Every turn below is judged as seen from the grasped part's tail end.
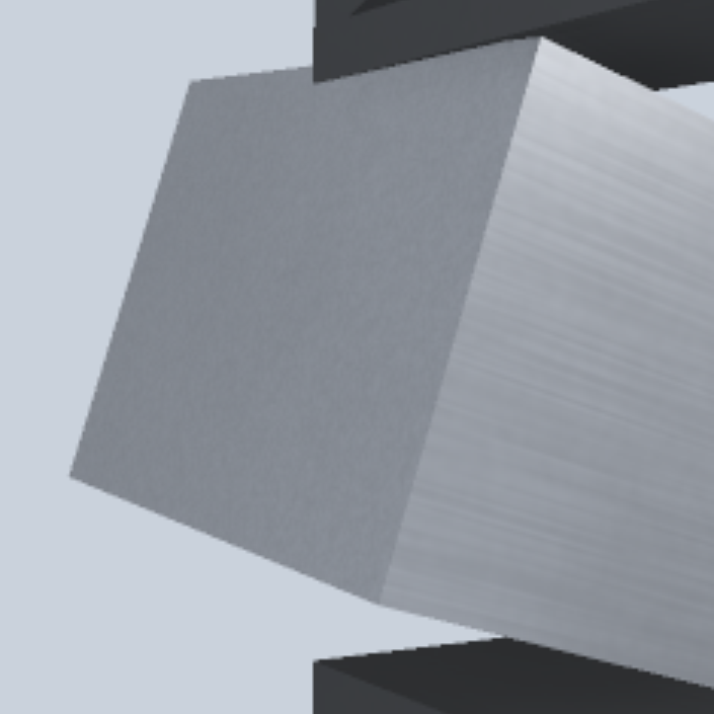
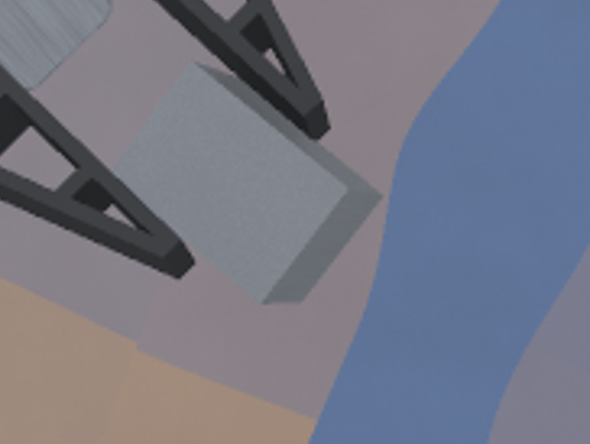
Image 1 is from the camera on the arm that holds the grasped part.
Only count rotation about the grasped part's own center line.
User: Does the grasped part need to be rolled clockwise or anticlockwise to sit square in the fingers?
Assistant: anticlockwise
